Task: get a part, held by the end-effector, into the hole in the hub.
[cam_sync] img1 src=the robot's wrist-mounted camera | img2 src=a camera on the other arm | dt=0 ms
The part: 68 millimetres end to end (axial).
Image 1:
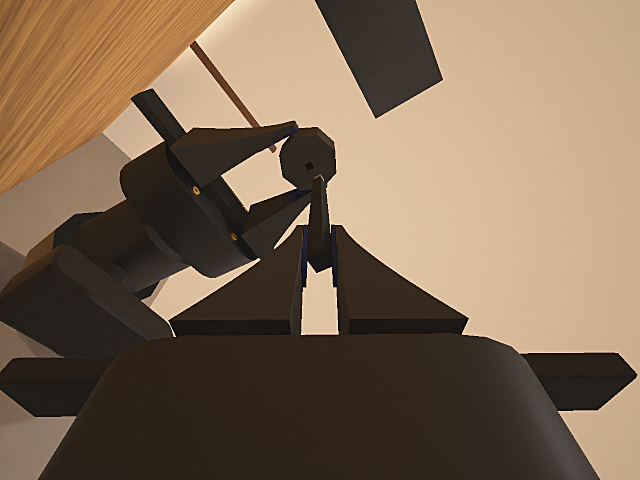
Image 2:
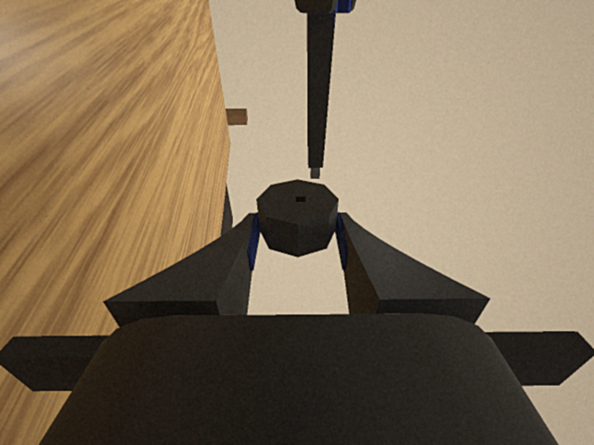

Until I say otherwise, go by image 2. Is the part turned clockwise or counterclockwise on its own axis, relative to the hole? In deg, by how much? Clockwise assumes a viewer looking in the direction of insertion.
Can't tell exactly from this view: somewhere between 27 deg clockwise and 10 deg counterclockwise. I'd look again from closer, or from another side.
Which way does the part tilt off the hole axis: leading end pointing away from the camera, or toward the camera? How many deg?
0 deg
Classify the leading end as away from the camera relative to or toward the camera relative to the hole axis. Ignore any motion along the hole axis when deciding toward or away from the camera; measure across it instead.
Away
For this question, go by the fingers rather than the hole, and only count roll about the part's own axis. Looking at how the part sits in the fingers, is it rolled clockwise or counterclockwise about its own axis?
Counterclockwise
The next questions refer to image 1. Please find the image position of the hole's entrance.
(309, 166)
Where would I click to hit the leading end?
(319, 178)
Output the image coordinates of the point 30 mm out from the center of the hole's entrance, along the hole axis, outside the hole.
(307, 191)
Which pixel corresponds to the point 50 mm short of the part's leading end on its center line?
(319, 231)
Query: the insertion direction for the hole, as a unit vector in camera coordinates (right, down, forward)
[-0.01, -0.59, 0.81]
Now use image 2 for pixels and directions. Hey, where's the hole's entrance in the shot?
(300, 199)
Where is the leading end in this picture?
(314, 176)
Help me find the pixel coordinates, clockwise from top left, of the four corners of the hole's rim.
(295, 196), (305, 196), (305, 201), (295, 201)
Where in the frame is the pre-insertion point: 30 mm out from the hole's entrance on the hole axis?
(300, 120)
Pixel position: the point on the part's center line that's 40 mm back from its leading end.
(319, 54)
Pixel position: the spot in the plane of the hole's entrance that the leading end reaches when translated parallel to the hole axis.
(314, 194)
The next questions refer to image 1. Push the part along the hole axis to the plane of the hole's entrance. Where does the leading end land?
(319, 172)
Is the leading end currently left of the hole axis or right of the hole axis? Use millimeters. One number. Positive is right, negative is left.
5.6
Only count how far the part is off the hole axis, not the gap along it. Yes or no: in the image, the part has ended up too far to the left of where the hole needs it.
No
